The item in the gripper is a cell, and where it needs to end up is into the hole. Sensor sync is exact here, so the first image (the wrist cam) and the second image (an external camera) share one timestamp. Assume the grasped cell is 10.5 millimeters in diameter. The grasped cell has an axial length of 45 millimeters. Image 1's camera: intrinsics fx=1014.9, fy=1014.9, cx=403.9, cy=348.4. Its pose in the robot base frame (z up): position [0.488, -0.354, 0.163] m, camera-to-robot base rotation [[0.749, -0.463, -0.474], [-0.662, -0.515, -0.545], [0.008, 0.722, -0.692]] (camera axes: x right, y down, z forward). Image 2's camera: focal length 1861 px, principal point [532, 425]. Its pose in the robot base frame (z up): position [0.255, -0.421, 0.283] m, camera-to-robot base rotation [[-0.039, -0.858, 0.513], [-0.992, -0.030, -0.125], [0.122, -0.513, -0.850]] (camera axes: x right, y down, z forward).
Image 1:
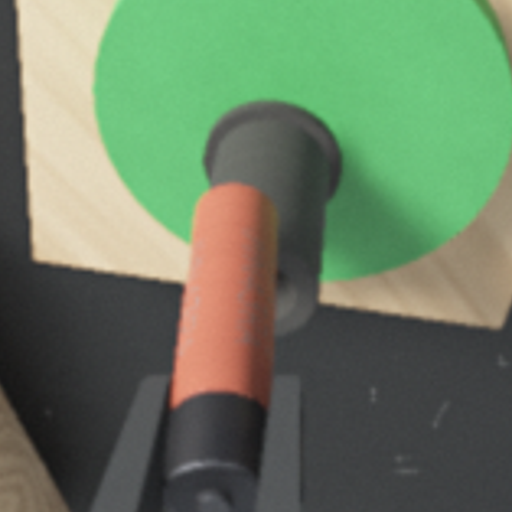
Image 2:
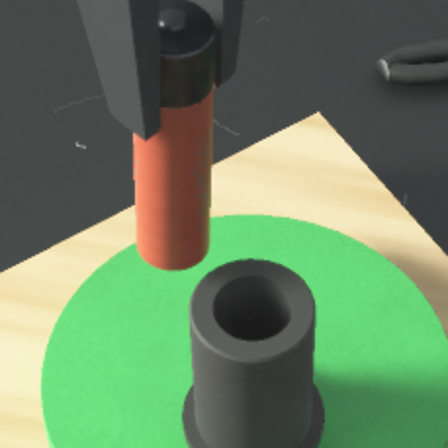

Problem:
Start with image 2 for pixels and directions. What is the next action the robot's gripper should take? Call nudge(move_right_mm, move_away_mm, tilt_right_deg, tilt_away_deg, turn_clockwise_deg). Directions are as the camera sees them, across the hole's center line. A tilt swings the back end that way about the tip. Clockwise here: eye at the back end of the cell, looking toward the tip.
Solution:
nudge(11.0, -10.5, -2, -2, 0)
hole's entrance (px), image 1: [255, 293]
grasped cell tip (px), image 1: [237, 215]
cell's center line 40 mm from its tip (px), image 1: [217, 465]
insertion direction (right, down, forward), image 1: [-0.01, -0.72, 0.69]
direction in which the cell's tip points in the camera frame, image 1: [-0.06, -0.72, 0.69]
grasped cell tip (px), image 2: [173, 244]
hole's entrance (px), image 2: [252, 308]
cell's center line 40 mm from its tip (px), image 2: [172, 47]
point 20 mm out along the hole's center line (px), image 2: [251, 224]
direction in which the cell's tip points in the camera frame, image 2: [-0.16, 0.55, 0.82]
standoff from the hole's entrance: 1.6 mm
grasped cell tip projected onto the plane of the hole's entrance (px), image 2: [173, 250]
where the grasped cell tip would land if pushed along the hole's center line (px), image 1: [238, 207]
